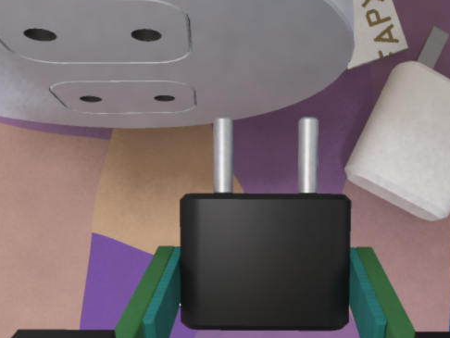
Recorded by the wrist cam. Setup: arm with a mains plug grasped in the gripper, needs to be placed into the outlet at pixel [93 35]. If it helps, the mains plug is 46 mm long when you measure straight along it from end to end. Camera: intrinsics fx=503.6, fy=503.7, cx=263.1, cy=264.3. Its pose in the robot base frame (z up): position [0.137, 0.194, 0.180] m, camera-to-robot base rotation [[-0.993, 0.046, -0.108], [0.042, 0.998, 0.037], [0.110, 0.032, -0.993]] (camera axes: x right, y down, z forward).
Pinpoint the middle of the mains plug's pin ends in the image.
[265, 118]
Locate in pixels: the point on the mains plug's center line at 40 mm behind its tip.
[264, 296]
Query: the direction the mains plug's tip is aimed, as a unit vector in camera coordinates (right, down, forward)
[0.01, -1.00, -0.09]
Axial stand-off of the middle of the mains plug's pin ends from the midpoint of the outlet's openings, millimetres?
11.9 mm
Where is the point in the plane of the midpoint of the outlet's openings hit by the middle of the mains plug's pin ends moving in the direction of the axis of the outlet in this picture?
[263, 64]
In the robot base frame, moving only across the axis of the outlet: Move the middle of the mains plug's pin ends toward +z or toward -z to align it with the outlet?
+z
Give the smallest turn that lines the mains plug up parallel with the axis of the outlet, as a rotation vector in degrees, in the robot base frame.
[3, 0, 2]
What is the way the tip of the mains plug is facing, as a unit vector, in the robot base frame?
[-0.04, -1.00, 0.05]
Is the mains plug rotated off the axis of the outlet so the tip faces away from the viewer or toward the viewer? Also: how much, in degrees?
toward, 3°
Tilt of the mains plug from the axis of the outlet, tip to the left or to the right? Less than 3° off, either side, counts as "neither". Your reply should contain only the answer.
neither
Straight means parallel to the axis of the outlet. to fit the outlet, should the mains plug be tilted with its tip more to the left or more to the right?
left
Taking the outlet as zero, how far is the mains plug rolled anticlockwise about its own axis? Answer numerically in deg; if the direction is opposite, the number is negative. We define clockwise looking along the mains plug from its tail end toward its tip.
7
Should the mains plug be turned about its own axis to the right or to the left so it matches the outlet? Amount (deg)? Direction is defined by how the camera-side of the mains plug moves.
right, 7°
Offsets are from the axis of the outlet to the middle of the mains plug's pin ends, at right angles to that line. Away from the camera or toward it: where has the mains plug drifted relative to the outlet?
Away from it
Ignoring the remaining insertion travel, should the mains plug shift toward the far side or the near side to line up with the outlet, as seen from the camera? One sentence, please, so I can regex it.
It should shift toward the near side.
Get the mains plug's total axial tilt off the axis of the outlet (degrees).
4°
